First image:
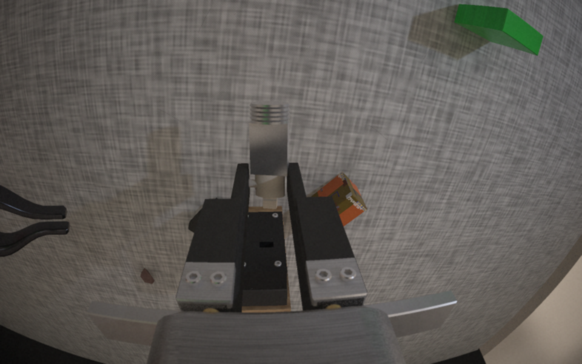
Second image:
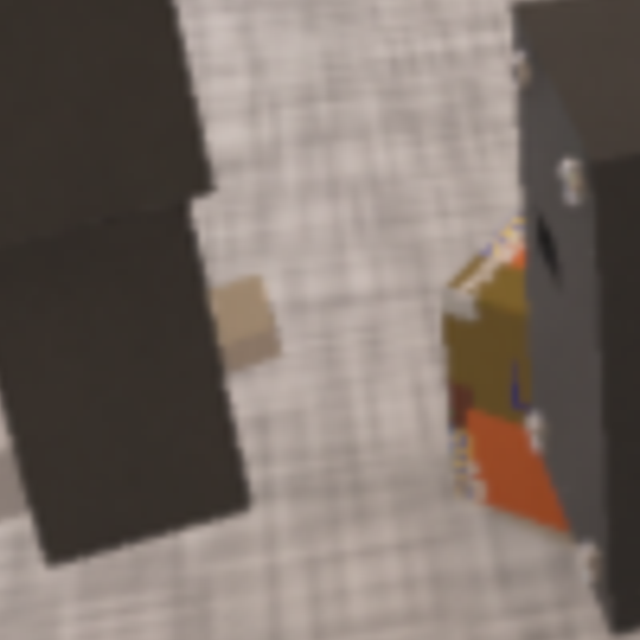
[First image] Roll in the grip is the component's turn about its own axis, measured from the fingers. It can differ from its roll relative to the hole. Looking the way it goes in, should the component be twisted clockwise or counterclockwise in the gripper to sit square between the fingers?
It should be twisted counterclockwise in the gripper.

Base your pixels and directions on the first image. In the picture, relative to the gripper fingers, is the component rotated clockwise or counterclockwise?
It's rotated clockwise.

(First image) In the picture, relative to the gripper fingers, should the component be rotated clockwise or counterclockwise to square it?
It should be rotated counterclockwise.

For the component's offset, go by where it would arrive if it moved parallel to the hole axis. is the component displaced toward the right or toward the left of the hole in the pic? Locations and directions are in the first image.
toward the right

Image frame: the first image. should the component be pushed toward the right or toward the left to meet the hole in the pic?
toward the left

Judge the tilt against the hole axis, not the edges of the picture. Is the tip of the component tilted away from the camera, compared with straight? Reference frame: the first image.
No

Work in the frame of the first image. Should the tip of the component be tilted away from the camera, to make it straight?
Yes

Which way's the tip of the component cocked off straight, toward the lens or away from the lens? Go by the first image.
Toward

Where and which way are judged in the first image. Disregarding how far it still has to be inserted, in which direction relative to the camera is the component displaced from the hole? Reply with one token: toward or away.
away

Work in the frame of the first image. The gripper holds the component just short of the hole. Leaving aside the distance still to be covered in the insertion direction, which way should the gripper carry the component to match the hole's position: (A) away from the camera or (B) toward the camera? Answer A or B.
B

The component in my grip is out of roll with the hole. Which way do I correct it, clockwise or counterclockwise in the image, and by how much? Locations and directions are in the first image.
Counterclockwise, by 10°.

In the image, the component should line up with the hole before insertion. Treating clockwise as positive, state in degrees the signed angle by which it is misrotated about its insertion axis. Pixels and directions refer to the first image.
+10°

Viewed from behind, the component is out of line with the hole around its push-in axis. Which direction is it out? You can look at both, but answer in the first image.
Clockwise
